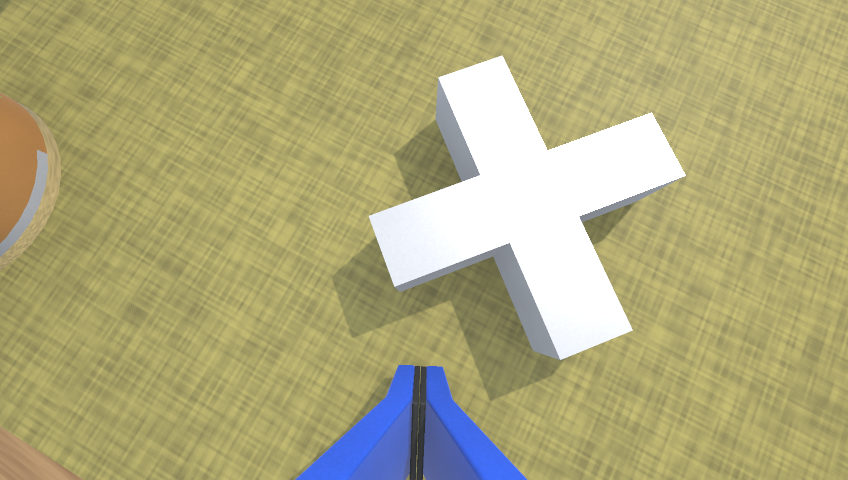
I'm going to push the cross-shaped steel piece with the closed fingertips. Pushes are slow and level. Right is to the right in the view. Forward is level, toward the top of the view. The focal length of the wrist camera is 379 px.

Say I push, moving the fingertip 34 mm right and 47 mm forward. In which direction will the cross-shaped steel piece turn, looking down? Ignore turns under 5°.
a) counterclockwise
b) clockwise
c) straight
a
